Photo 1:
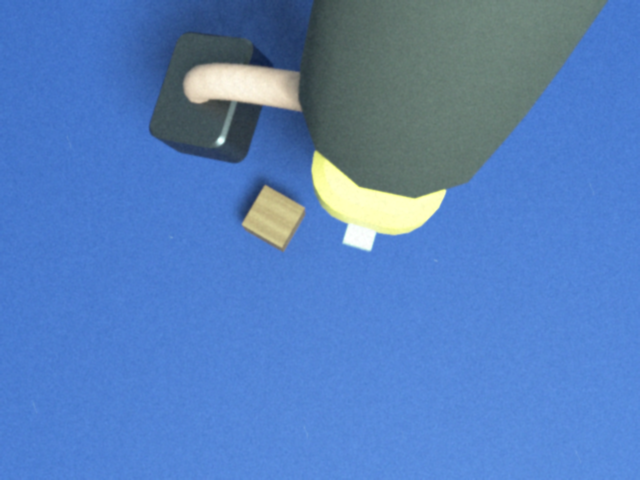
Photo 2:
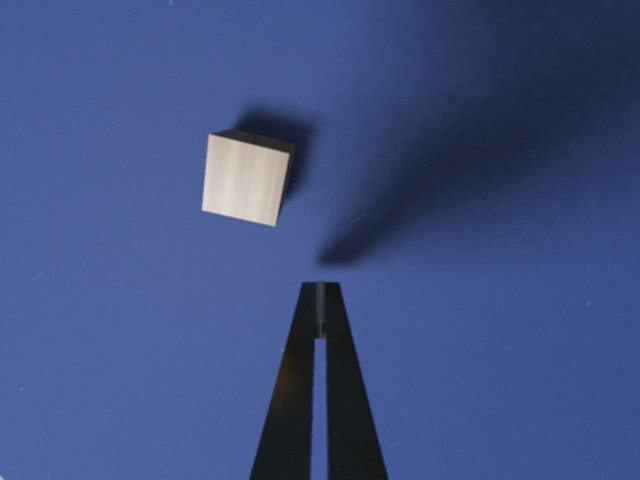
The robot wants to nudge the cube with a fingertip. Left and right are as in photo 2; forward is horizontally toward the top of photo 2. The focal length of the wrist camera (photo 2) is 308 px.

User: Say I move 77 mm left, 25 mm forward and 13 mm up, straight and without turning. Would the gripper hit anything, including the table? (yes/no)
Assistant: no

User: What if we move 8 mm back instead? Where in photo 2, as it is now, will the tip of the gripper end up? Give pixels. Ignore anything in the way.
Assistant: (320, 303)

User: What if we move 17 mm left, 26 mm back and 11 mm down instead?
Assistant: (287, 319)

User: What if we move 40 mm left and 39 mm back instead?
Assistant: (238, 357)

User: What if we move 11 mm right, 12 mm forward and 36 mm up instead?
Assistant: (355, 317)
